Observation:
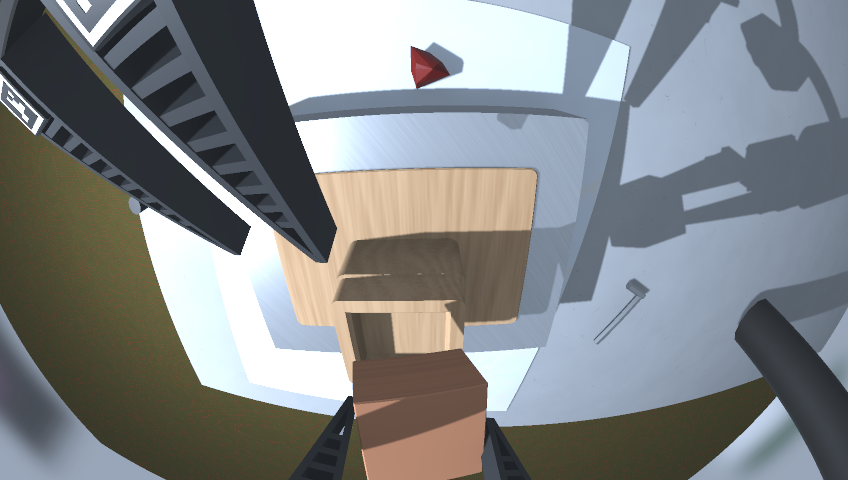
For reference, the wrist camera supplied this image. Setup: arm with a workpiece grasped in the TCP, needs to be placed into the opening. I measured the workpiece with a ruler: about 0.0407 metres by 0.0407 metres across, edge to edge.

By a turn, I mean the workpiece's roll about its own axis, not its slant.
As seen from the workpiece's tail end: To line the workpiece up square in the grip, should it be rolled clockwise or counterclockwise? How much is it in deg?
clockwise, 17°
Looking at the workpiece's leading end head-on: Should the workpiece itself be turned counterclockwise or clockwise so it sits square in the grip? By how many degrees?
counterclockwise, 17°
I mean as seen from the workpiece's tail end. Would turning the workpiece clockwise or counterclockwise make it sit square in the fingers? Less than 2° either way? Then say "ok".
clockwise
